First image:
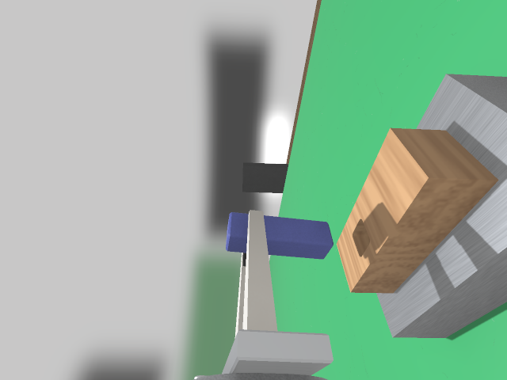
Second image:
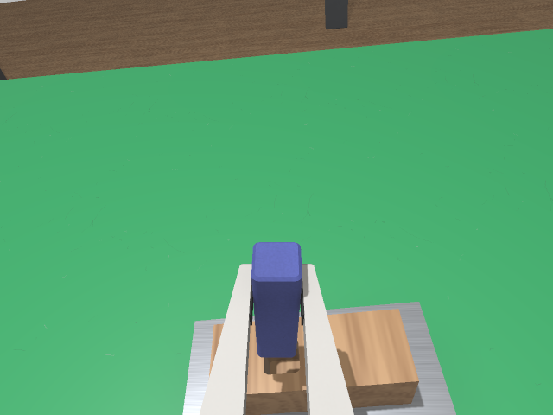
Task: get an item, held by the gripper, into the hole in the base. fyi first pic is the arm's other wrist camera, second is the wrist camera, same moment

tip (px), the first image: (326, 240)
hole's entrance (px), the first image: (360, 237)
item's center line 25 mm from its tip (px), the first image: (281, 236)
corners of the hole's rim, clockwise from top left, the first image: (360, 216), (370, 241), (360, 258), (351, 234)
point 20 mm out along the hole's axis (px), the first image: (324, 237)
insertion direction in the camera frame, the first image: [1.00, 0.03, 0.04]
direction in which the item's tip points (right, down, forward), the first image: [0.99, 0.11, 0.12]
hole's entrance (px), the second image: (281, 355)
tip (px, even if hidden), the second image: (276, 340)
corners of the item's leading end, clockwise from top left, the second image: (260, 325), (292, 325), (293, 356), (259, 356)
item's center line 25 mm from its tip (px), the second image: (276, 307)
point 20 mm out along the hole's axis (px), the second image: (276, 334)
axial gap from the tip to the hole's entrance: 19.8 mm
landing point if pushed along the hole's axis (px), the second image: (281, 361)
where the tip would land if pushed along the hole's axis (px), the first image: (362, 241)

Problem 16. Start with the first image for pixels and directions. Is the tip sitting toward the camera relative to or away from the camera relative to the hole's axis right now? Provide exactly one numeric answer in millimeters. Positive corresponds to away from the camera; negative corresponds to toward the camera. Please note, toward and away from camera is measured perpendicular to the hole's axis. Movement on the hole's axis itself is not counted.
-1.6

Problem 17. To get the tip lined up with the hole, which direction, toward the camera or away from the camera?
away

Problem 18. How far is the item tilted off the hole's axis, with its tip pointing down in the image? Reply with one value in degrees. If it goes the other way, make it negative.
4

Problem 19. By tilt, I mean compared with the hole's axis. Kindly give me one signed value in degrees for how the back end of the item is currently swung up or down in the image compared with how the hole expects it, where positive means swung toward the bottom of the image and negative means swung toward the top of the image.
-4°

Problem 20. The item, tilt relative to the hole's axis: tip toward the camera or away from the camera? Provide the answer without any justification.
away

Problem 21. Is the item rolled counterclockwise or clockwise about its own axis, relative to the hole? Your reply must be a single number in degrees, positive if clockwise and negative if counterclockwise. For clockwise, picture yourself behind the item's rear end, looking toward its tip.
2

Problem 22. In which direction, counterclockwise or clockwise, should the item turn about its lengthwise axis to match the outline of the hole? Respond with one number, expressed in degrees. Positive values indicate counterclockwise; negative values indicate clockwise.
2

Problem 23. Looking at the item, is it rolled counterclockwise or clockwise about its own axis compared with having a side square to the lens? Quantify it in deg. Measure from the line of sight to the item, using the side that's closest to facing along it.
counterclockwise, 36°
